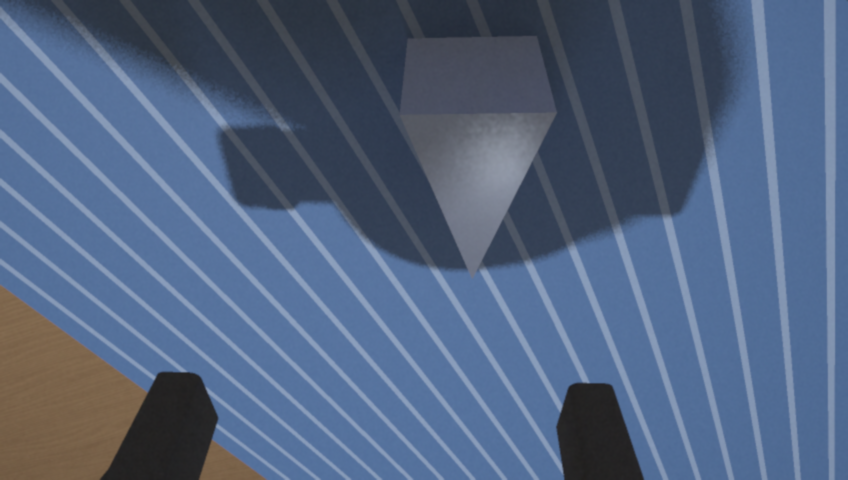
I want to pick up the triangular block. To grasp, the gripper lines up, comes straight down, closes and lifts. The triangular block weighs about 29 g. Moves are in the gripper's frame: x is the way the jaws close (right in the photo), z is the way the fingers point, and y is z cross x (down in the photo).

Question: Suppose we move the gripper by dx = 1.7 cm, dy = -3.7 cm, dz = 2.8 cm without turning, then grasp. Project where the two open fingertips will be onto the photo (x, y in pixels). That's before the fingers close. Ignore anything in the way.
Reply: (285, 199) and (649, 207)

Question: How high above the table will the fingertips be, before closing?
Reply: 4.6 cm

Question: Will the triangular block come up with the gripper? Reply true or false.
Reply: false
